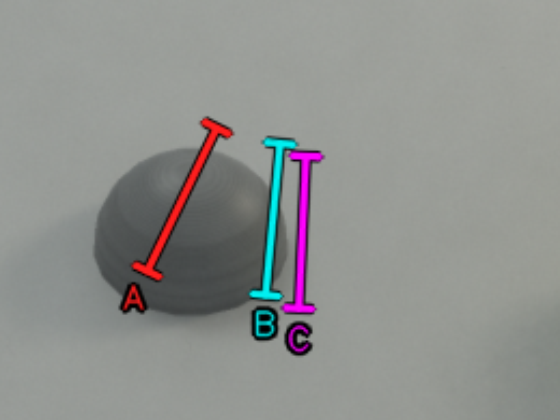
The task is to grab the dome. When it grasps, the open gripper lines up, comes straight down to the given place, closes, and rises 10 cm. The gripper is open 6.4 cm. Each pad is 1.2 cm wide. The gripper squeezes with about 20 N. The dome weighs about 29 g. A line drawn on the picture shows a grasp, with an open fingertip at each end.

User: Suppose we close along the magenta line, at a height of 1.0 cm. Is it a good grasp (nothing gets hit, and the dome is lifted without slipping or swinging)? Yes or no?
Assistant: No
